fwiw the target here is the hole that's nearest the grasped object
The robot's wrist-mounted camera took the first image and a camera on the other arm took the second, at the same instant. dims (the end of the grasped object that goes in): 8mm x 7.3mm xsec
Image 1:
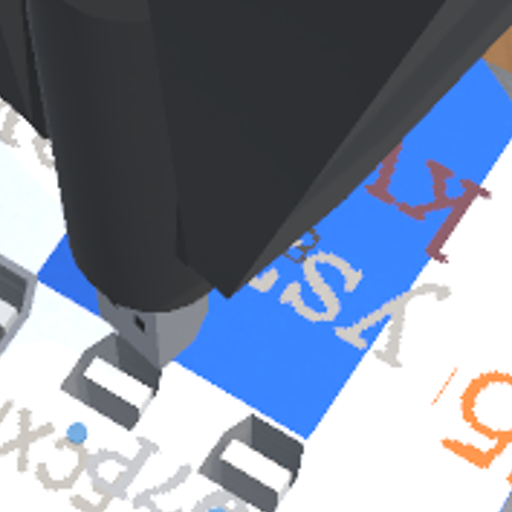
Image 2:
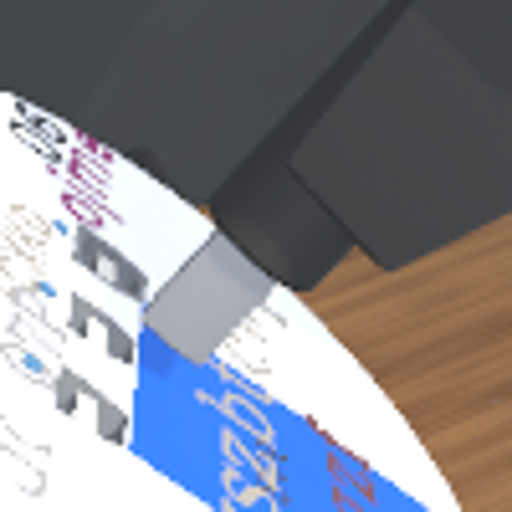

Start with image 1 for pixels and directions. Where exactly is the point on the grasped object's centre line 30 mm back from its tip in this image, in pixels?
[139, 90]

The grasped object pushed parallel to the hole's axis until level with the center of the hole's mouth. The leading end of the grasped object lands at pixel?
[161, 344]

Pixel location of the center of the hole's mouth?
[116, 378]

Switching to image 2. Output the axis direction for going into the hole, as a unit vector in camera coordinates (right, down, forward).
[-0.60, 0.72, 0.34]

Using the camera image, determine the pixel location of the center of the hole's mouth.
[101, 330]

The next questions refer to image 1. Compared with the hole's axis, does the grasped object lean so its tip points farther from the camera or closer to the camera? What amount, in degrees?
closer, 2.5°

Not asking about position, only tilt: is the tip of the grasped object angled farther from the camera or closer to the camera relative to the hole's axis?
closer

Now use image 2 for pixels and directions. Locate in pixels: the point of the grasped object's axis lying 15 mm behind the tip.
[280, 220]

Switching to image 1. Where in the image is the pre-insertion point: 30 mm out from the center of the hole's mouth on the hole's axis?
[84, 192]

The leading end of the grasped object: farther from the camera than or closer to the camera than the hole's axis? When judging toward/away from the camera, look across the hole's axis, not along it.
farther

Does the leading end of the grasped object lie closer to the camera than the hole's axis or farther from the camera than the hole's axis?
farther

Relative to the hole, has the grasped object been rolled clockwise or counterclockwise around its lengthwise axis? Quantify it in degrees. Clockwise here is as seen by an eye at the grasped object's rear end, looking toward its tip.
clockwise, 12.1°

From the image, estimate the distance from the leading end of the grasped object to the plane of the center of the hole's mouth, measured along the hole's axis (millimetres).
4.8 mm

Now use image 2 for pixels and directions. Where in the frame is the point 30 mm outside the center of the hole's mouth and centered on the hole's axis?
[303, 95]

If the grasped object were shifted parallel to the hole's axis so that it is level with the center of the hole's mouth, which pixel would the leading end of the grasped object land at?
[143, 368]

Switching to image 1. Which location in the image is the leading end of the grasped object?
[158, 319]

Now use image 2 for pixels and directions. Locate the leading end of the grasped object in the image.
[174, 333]
